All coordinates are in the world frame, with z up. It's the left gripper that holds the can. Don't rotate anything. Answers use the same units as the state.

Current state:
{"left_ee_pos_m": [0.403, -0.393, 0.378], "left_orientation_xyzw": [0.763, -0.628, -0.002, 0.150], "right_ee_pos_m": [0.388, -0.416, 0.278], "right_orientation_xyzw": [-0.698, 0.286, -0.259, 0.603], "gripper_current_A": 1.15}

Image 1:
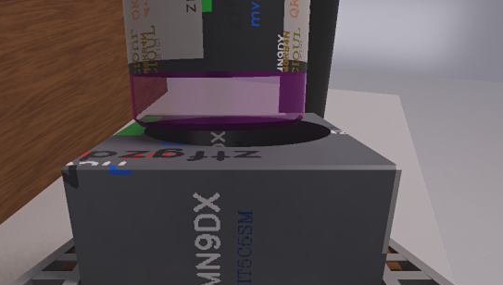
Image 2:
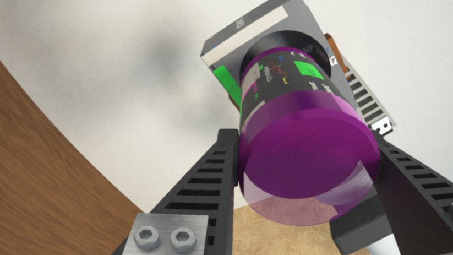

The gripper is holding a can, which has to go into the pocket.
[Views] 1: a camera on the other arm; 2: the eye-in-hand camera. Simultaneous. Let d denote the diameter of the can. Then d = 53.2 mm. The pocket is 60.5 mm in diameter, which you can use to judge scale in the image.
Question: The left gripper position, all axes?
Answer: [0.403, -0.393, 0.378]

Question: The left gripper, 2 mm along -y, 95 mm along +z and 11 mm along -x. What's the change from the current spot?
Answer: [-0.011, -0.002, 0.095]
